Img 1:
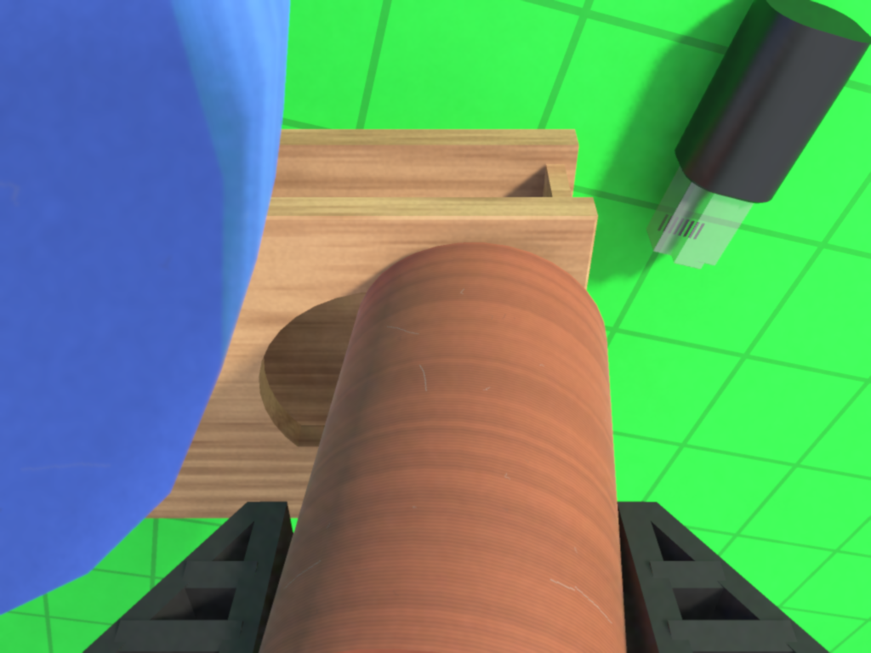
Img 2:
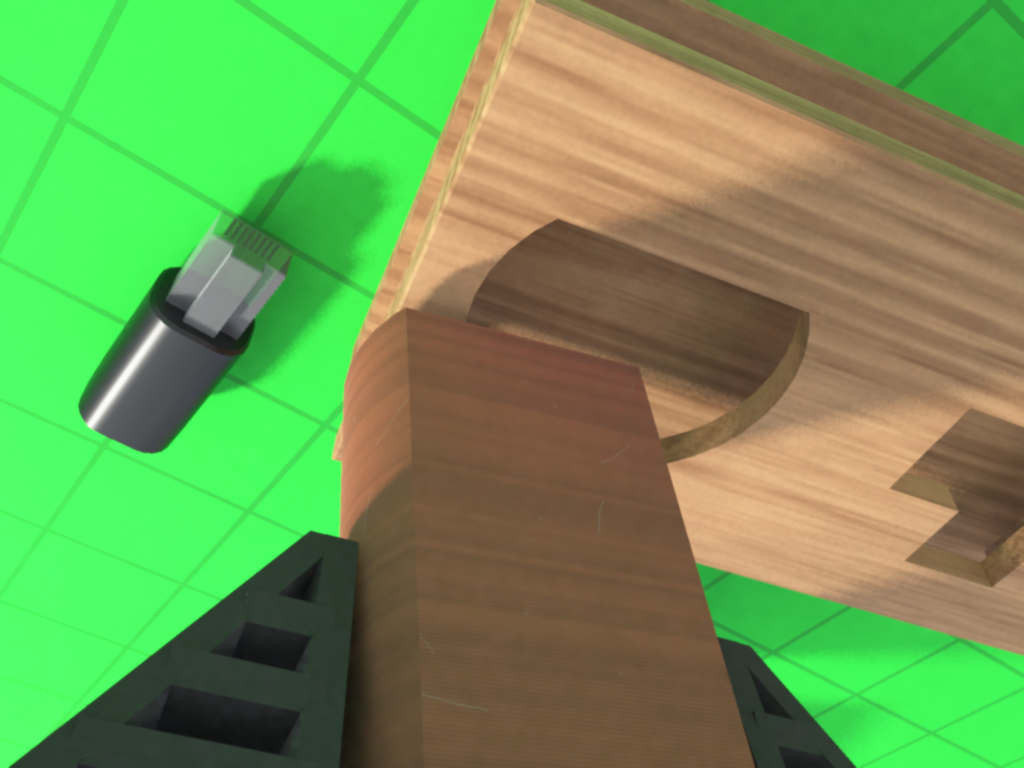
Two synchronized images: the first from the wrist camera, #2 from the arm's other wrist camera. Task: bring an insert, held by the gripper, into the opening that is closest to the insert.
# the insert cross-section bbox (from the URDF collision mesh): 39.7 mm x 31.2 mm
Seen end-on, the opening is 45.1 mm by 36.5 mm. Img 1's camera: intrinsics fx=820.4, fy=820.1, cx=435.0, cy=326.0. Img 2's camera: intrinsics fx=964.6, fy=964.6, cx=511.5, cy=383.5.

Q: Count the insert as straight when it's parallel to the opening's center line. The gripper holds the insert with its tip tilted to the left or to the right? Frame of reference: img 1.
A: The tip is tilted to the right.

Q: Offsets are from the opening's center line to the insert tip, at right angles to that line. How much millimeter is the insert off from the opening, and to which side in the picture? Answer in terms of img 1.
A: 14.4 mm to the right

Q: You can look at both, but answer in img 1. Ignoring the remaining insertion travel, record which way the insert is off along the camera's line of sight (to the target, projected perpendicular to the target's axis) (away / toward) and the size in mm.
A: Toward, 13.5 mm

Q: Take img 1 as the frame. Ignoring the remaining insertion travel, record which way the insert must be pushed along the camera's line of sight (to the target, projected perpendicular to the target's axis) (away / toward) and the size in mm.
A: Away, 13.5 mm

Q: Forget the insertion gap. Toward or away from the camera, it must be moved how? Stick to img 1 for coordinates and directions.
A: Away from the camera
